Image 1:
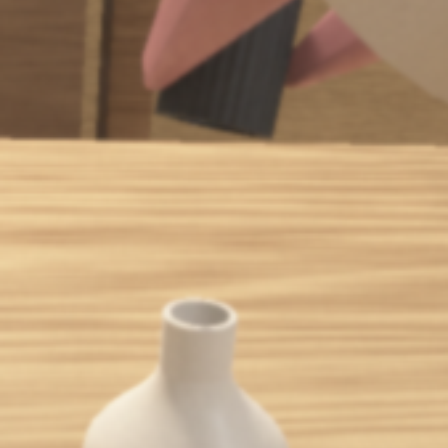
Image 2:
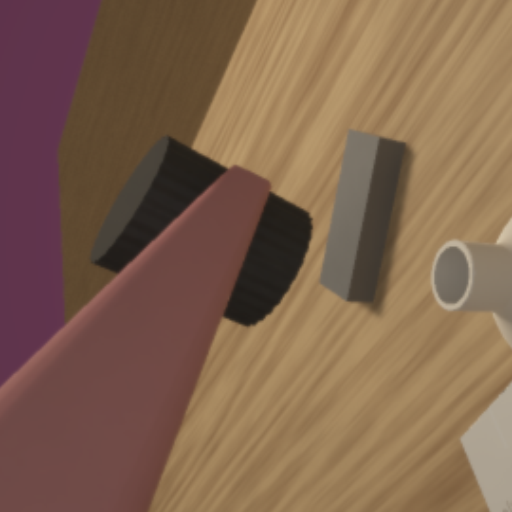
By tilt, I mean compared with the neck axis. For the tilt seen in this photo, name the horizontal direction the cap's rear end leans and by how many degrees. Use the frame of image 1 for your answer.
Right, 7°

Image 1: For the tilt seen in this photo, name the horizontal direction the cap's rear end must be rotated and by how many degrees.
Left, 7°

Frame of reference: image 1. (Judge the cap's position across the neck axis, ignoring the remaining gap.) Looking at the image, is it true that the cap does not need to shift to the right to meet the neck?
No

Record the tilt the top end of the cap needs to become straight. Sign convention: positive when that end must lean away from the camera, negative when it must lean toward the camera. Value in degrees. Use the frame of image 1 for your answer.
-21°

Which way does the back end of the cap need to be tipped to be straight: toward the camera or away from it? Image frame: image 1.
The back end needs to be tipped toward the camera.
